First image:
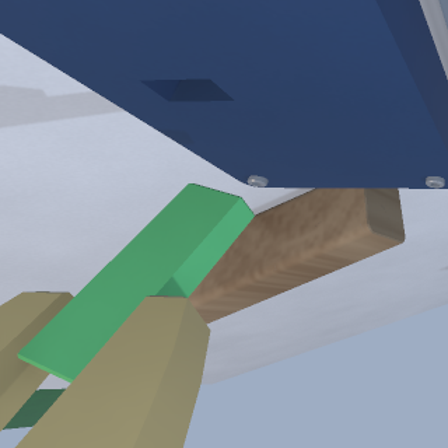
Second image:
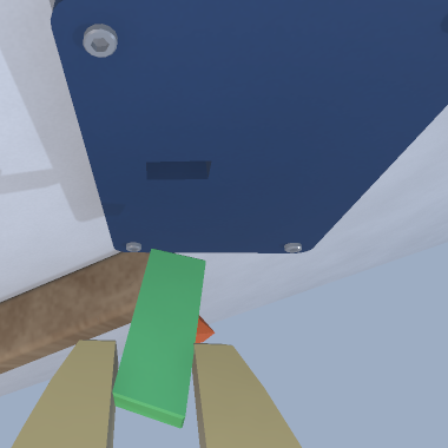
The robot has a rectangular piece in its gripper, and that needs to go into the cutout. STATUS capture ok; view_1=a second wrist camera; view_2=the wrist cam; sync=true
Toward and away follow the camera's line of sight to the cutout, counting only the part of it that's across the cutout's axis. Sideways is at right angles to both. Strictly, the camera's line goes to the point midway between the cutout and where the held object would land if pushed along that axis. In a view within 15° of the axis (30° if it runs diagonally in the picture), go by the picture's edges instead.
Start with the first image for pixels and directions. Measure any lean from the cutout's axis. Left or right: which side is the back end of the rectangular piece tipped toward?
Left

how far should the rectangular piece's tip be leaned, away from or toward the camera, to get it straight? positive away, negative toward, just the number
-2°

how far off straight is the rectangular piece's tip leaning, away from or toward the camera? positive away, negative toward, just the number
+2°

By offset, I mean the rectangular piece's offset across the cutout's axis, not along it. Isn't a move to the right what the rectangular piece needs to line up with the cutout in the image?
No

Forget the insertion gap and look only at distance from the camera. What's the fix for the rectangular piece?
Move it toward the camera.
